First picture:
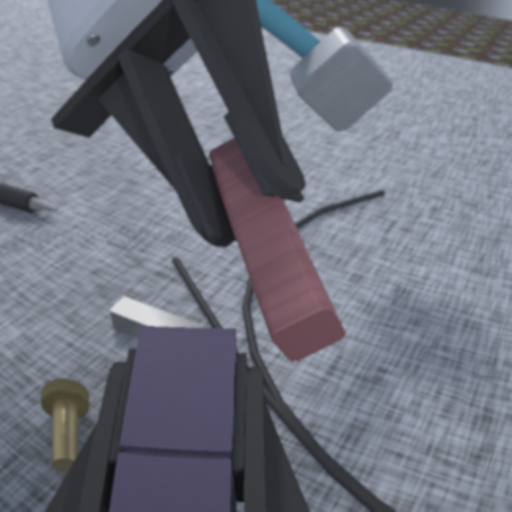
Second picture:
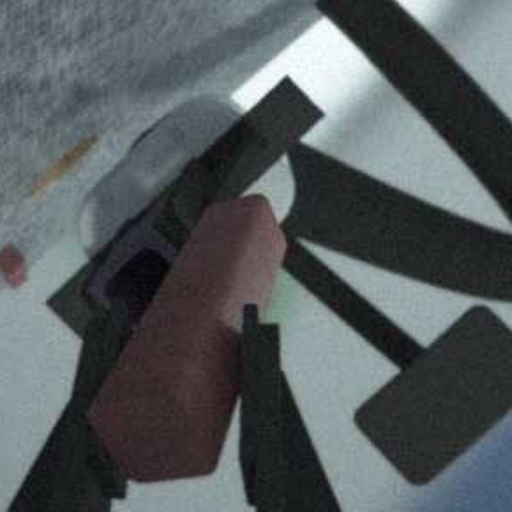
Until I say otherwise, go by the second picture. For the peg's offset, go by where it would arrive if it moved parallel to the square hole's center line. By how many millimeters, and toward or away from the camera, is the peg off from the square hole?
21 mm toward the camera.
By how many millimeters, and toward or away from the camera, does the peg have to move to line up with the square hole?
21 mm away from the camera.
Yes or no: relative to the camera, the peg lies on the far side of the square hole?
No
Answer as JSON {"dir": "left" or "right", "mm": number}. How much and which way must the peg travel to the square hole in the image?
{"dir": "left", "mm": 17}
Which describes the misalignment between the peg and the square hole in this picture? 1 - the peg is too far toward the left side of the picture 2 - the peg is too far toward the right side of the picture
2
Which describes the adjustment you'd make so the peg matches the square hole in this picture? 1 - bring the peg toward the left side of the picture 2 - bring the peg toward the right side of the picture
1
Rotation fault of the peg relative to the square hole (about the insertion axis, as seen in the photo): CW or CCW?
CW
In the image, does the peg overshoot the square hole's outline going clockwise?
Yes.
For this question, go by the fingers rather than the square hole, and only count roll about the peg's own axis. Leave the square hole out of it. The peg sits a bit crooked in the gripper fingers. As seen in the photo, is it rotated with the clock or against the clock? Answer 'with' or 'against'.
against
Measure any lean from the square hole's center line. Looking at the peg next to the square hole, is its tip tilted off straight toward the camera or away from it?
Its tip is tilted off toward the camera.
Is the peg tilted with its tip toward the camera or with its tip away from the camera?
It's tilted 14° with its tip toward the camera.
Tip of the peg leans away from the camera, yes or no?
No
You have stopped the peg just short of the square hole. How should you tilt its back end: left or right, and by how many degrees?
Right, 7°
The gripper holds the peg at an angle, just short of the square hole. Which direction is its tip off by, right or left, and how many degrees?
Right, 7 degrees
